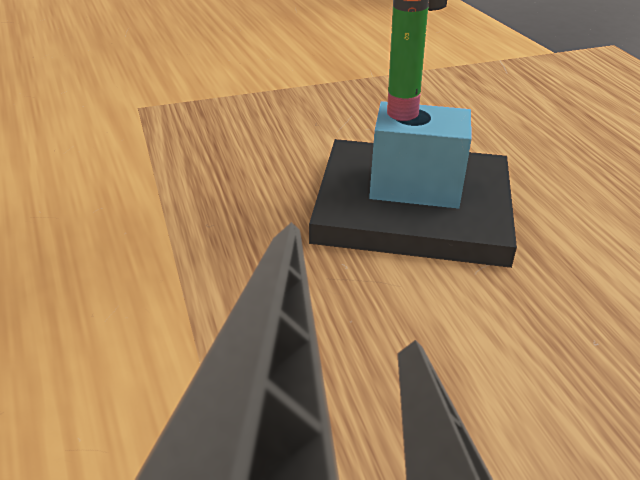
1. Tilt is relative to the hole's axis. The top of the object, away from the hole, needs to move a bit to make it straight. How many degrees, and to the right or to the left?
1.5° to the right
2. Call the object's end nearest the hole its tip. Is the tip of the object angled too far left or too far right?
Too far right
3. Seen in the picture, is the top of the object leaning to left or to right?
left
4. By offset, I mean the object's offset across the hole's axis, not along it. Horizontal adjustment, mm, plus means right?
5 mm
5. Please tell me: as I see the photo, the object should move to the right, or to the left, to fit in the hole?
To the right
